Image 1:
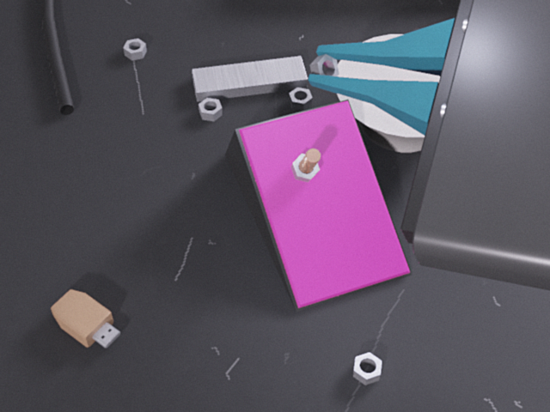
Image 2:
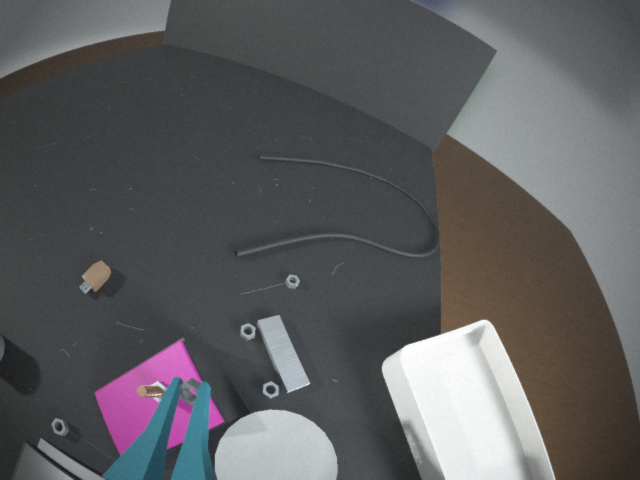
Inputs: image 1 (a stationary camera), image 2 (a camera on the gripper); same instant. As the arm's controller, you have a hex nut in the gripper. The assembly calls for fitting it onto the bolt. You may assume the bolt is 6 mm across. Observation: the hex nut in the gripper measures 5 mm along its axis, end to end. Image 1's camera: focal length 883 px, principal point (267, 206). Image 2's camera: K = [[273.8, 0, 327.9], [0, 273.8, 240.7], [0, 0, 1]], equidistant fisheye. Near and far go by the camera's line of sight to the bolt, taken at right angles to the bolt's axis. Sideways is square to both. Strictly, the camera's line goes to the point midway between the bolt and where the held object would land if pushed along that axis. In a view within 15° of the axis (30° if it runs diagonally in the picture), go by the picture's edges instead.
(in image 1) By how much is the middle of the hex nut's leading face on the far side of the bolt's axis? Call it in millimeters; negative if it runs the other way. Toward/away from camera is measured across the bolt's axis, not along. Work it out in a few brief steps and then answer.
Image 1: leading end at (320, 70), bolt at (313, 155)
Image 2: leading end at (195, 388), bolt at (141, 391)
Let g be the gap along the axis, d the offset away from image 1's camera, and s the offset to the right in image 1
s ≈ -14.3 mm
In image 1 it looks 28.8 mm out along the axis: 0.36 g + 0.93 d + 0.05 s = 28.8
In image 2 it looks -22.8 mm out along the axis: 0.61 g - 0.72 d + 0.32 s = -22.8
Solving: g = 5.2 mm, d = 29.7 mm
Answer: 29.7

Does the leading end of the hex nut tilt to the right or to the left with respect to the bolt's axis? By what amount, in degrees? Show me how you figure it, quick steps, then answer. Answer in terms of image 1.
Leading end at (320, 70)
10 mm back along its center line: (336, 66)
If it were straight, that would be at (325, 60)
The difference has a component of 12.4 px to the right
At about 2.65 px/mm, that's 12.4 / 2.65 = 4.7 mm
Its tail end leans asin(4.7 / 10) = 28° that way, so its leading end points to the left
Answer: Left, 28°

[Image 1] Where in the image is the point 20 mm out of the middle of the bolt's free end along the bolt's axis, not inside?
(324, 139)

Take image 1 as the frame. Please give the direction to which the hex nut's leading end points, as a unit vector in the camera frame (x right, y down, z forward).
[-0.57, 0.04, 0.82]

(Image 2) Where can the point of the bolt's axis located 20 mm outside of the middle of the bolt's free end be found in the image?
(113, 389)

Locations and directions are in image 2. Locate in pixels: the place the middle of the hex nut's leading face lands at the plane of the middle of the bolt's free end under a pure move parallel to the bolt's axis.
(201, 388)

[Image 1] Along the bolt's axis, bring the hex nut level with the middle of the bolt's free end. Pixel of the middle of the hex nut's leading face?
(317, 76)
